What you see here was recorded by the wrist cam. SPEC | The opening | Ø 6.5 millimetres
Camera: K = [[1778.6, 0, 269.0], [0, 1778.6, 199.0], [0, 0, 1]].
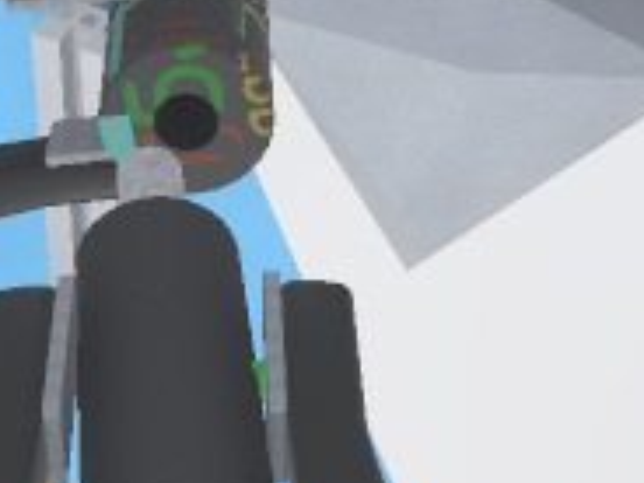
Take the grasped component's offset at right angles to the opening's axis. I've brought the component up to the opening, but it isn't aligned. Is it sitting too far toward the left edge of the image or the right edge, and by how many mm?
The left edge, 3.3 mm

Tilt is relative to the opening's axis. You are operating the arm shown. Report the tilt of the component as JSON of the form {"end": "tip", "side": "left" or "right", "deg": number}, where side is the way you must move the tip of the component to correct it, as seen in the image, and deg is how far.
{"end": "tip", "side": "right", "deg": 4}

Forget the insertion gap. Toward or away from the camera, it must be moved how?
Away from the camera

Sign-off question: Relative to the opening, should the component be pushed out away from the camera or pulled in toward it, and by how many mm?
Out away from the camera, 1.1 mm
